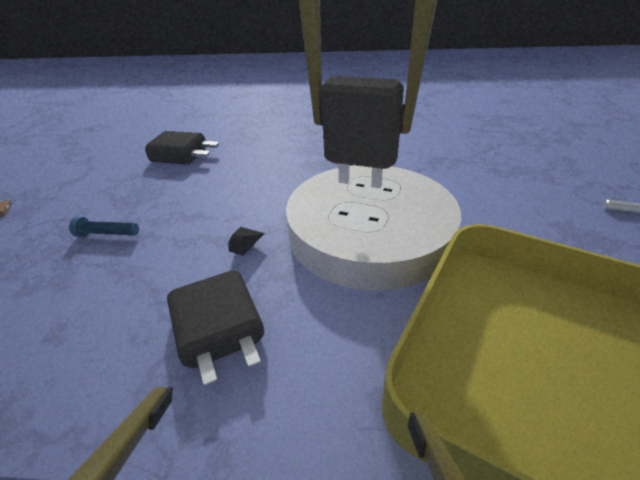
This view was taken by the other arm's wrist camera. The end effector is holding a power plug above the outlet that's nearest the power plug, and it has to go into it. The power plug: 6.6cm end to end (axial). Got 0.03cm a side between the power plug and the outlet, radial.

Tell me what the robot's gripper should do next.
Turn the power plug 2.3° clockwise, as seen from its tail end. Move the power plug 1.3 mm toward the camera. Then slide it straight in.

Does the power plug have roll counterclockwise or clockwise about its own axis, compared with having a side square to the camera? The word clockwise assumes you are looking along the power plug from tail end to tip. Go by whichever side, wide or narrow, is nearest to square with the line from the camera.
clockwise
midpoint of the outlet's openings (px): (358, 216)
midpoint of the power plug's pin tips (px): (360, 184)
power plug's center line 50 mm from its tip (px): (361, 109)
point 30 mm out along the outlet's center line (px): (359, 178)
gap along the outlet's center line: 24.6 mm
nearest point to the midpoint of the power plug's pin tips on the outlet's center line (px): (359, 185)
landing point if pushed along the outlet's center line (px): (358, 215)
